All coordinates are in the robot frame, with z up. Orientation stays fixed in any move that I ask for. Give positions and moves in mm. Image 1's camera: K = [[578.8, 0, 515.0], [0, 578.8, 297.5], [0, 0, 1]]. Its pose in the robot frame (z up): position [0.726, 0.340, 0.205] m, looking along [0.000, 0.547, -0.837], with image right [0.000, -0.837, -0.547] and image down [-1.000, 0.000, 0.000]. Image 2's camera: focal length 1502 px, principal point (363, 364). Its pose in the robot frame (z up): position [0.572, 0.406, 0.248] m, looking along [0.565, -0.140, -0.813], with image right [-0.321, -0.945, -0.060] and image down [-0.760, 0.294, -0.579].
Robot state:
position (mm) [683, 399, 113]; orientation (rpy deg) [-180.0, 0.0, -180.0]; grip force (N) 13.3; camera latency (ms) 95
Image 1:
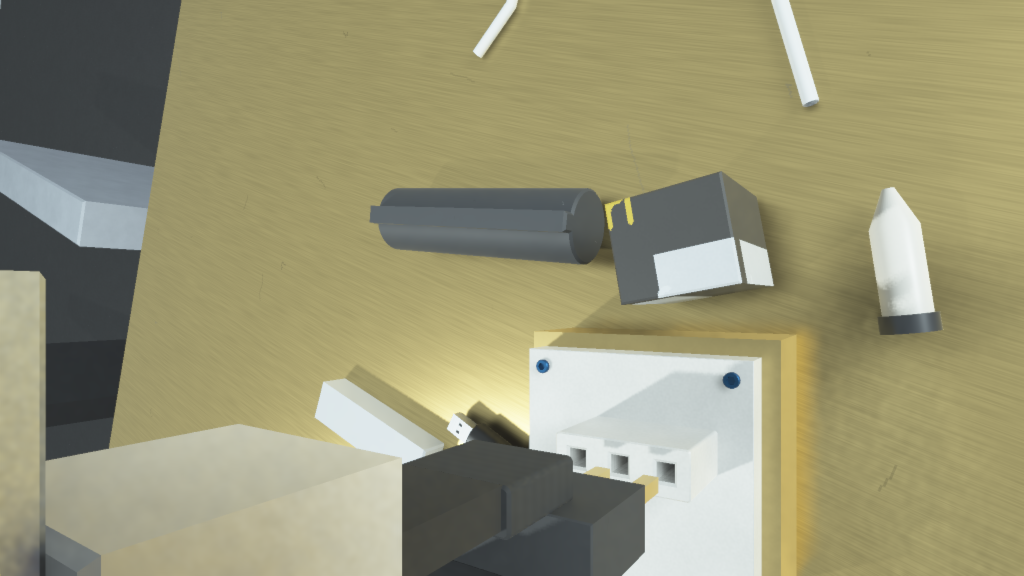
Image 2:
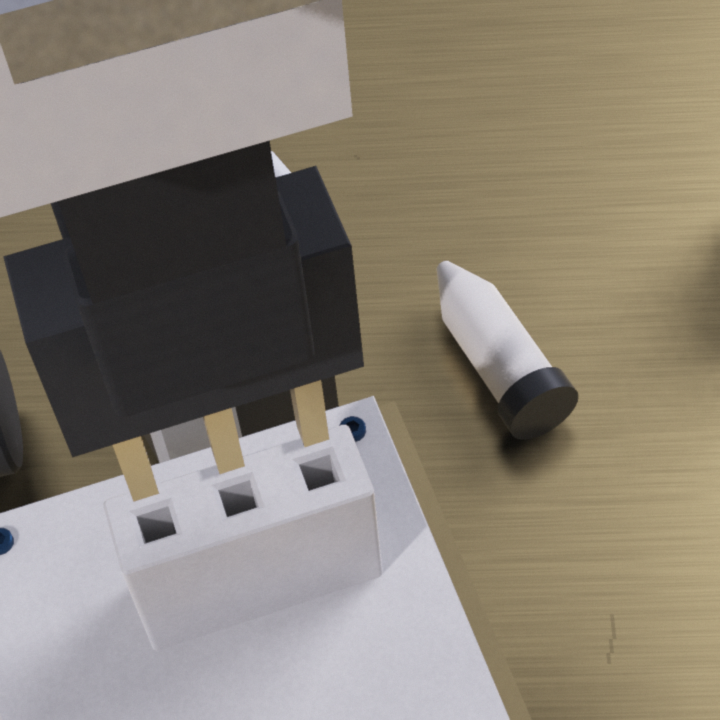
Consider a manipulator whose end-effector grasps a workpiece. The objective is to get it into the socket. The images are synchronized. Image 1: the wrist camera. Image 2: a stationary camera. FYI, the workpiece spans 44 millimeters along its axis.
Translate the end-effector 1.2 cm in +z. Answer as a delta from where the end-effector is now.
[0, 0, 12]

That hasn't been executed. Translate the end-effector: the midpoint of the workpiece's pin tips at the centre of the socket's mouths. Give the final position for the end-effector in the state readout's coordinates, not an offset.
[683, 399, 103]

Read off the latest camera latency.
95 ms
